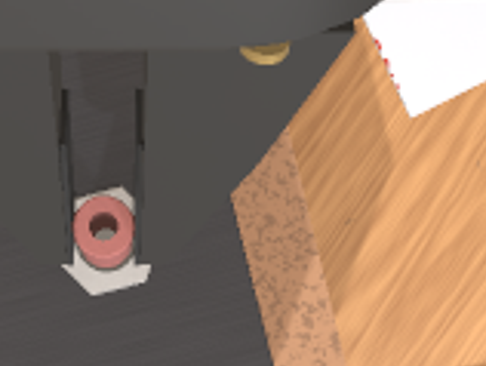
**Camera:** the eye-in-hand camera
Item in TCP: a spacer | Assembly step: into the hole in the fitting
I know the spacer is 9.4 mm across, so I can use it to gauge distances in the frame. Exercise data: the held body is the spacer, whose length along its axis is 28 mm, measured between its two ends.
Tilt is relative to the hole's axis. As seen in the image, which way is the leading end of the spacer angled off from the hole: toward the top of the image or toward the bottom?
bottom
